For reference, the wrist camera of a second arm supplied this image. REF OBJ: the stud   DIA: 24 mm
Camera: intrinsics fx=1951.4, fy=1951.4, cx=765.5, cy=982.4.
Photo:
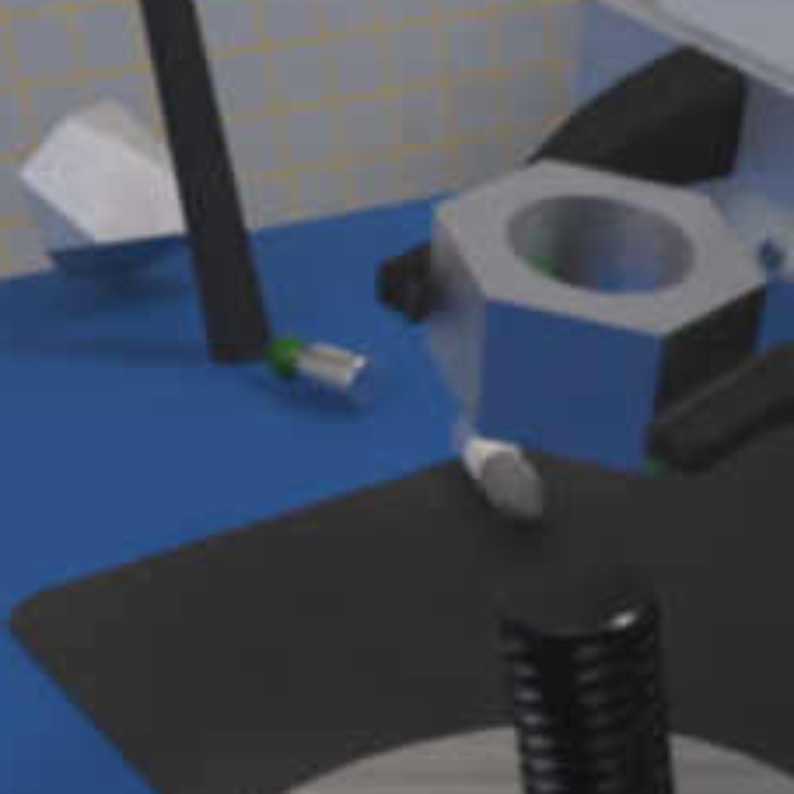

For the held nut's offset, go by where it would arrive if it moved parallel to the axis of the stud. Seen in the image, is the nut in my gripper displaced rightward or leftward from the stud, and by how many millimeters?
Rightward, 4.5 mm
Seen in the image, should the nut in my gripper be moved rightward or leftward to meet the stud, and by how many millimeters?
Leftward, 4.5 mm
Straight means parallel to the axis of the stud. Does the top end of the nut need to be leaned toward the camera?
No
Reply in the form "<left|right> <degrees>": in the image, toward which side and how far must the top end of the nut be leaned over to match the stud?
left 11
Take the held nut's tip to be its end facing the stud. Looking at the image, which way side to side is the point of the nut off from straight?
Left
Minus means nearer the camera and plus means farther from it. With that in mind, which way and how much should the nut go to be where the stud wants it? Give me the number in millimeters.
-5.3 mm
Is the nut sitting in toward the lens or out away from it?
out
